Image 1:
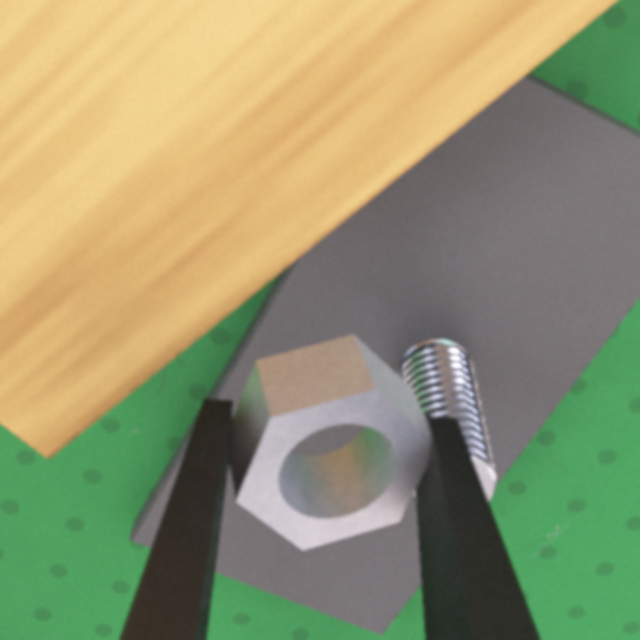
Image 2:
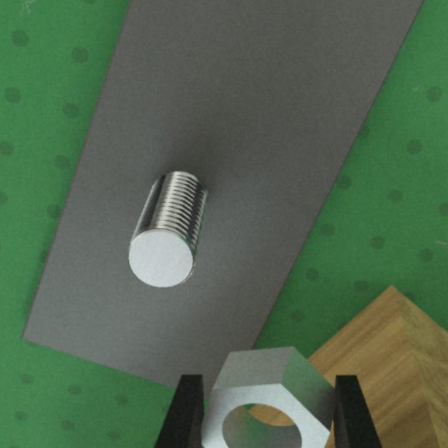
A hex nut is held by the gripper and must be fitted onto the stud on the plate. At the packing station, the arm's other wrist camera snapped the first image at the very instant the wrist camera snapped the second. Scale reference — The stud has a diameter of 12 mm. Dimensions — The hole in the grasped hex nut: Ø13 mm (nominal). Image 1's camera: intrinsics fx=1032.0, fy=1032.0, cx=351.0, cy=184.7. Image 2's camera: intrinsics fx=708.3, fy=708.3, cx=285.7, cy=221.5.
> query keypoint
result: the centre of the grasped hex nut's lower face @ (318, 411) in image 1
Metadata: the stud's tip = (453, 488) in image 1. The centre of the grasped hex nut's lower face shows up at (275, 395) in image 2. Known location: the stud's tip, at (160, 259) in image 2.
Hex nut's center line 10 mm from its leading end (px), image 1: (337, 471)
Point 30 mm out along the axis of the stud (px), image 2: (128, 366)
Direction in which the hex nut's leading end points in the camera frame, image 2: [0.20, -0.41, 0.89]
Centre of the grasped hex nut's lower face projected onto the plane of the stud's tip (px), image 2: (275, 355)
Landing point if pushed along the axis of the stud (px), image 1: (319, 354)

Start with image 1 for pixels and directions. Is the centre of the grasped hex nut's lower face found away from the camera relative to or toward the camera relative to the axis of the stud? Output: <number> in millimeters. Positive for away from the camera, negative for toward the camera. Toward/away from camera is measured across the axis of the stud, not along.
-23.1

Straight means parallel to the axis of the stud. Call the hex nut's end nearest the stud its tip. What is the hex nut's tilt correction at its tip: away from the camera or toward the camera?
The tip needs 2.7° away from the camera.

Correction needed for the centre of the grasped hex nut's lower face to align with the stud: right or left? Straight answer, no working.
Right

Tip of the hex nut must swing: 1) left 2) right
2

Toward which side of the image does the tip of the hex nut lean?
Left

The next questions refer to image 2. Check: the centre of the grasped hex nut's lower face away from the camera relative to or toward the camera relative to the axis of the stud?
Away

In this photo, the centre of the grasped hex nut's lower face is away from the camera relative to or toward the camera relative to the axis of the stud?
Away
